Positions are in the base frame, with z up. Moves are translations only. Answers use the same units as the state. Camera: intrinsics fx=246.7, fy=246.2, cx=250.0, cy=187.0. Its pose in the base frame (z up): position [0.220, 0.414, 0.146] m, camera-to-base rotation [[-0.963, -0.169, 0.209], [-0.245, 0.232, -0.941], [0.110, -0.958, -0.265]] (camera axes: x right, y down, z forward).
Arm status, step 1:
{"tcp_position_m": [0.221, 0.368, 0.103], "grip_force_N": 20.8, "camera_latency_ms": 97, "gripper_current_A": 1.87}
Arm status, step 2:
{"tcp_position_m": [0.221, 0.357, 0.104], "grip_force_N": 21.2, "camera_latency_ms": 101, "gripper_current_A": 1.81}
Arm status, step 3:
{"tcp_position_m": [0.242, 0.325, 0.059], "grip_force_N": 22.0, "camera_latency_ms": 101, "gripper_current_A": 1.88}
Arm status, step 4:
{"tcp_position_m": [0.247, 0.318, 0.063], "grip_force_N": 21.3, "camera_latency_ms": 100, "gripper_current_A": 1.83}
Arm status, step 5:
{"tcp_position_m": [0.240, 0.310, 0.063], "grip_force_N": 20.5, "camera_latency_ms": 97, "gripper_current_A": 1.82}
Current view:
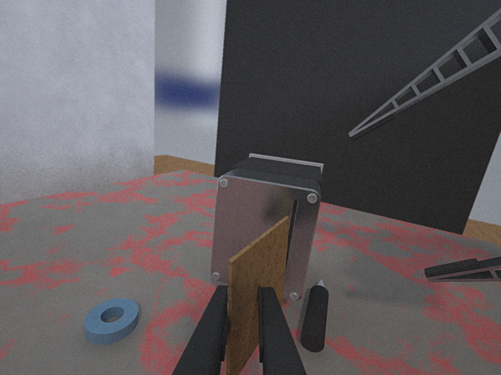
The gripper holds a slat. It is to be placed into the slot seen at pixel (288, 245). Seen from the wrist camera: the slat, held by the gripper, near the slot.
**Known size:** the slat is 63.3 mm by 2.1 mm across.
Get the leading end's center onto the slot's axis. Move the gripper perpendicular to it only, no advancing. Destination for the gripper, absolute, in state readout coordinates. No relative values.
[0.240, 0.310, 0.069]
